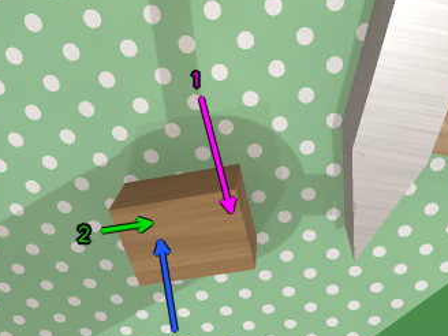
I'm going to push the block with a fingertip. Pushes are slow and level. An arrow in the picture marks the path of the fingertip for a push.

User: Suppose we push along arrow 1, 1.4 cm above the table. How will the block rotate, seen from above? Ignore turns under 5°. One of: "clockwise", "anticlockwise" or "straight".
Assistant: clockwise
